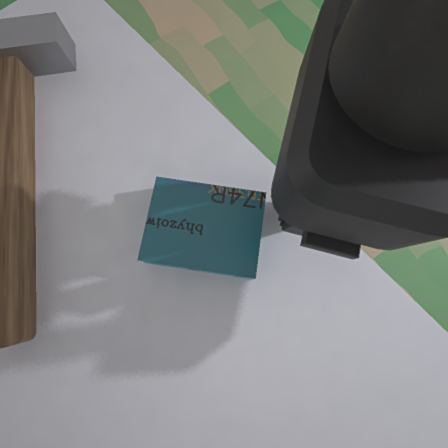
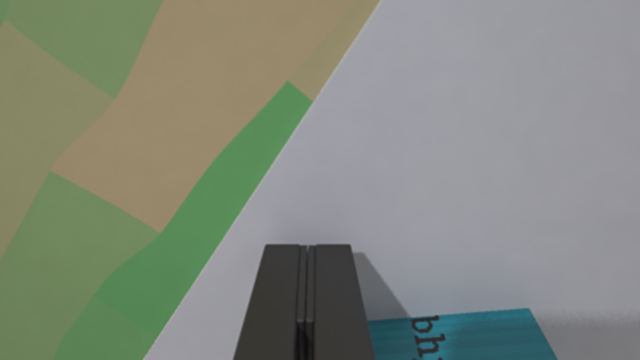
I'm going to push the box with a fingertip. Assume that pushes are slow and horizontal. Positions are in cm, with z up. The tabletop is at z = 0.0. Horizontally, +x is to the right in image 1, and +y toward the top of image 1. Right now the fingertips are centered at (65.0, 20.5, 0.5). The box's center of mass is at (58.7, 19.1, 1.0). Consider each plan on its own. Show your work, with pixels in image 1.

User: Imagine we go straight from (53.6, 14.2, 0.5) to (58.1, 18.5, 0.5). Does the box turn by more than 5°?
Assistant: Center of mass: (204, 228)
Path: (129, 299) to (196, 237)
The line of the push goes through the center of mass.
The fingertip meets that side 37° from head-on, so it slides along it, and the force ends up left of the center of mass.
That turns it clockwise.
Answer: Yes

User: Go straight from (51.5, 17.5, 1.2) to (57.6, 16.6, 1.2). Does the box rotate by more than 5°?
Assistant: Center of mass: (204, 228)
Path: (98, 250) to (188, 264)
Looking along the push, its line passes 2.6 cm right of the center of mass.
Pushing on the right turns it counterclockwise.
Answer: Yes.

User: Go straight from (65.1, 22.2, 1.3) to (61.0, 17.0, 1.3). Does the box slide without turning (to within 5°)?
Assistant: Center of mass: (204, 228)
Path: (294, 185) to (239, 257)
Looking along the push, its line passes 3.1 cm left of the center of mass.
Pushing on the left turns it clockwise.
Answer: No.
